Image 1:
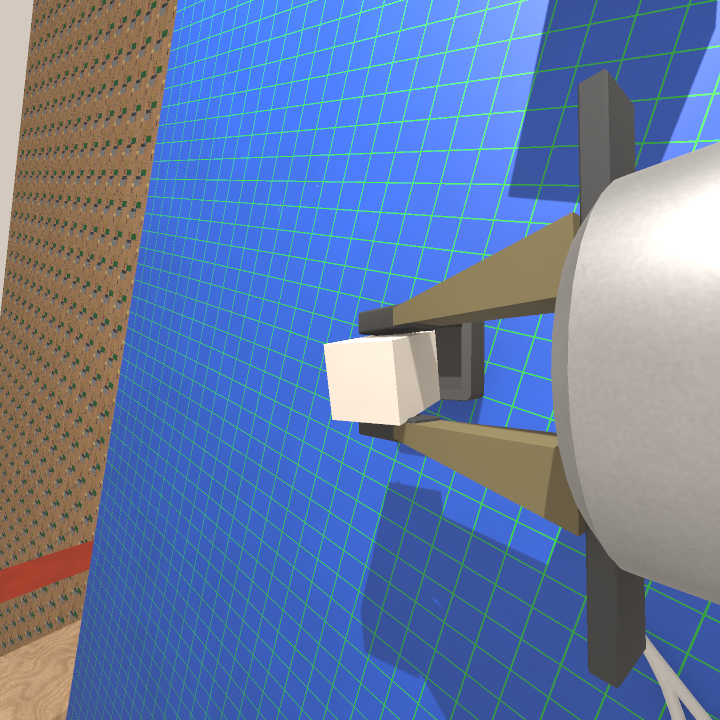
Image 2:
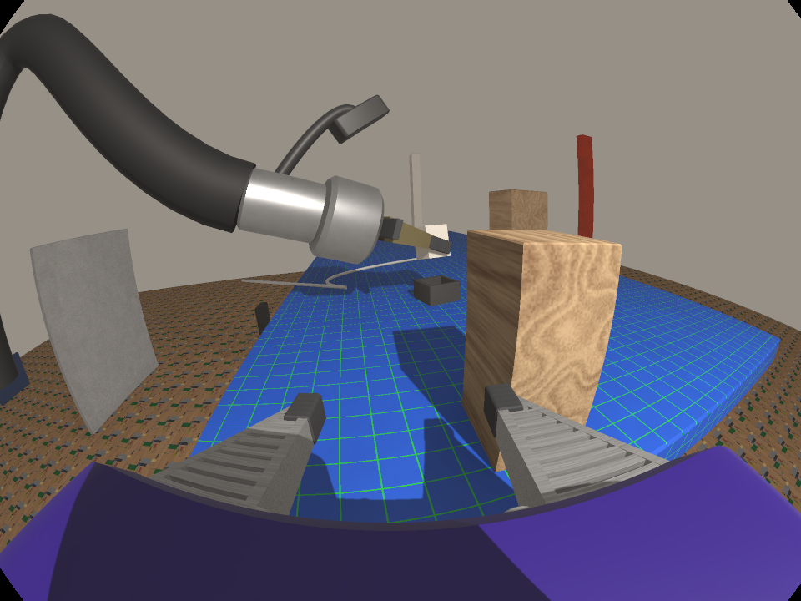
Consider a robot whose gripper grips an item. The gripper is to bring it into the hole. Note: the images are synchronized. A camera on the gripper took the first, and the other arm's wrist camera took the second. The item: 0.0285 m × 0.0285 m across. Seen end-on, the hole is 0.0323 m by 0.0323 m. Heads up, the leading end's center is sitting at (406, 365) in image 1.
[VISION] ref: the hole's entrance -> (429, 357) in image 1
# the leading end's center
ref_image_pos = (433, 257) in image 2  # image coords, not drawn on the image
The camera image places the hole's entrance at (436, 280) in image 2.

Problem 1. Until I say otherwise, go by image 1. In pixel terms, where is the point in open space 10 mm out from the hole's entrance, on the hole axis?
(420, 356)

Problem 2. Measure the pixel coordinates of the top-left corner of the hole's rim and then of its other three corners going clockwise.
(400, 325), (461, 322), (461, 391), (399, 388)

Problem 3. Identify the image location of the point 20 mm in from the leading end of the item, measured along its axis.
(383, 374)

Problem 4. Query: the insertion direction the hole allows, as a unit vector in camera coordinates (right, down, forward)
[0.56, 0.02, 0.83]

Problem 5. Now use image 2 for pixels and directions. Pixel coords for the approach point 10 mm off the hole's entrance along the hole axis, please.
(436, 272)

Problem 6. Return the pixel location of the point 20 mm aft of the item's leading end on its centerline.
(431, 240)

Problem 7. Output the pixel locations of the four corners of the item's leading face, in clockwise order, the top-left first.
(416, 259), (437, 257), (450, 255), (429, 258)

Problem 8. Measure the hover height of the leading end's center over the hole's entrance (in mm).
26

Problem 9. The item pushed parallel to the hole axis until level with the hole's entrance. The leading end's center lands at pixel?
(433, 279)

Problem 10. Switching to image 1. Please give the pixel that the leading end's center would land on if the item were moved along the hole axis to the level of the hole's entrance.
(430, 366)

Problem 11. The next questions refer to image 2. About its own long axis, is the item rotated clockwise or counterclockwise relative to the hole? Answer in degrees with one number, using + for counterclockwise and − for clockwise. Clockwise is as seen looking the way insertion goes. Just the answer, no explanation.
1

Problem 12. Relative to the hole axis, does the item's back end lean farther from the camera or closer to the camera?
Farther

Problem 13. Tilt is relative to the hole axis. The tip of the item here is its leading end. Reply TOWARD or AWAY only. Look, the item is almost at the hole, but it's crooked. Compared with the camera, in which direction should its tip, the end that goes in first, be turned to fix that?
AWAY

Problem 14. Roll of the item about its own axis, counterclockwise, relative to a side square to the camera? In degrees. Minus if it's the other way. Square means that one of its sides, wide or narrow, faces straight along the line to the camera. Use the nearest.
32

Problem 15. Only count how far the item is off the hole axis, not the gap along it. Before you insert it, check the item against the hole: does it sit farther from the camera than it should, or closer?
Farther

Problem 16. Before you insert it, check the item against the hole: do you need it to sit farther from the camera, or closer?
Closer

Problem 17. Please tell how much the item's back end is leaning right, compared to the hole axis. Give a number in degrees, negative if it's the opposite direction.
-6

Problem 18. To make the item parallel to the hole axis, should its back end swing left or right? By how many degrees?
6 degrees right

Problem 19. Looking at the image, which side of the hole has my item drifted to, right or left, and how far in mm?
Left, 3 mm

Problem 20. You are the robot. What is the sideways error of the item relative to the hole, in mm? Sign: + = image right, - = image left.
-3 mm
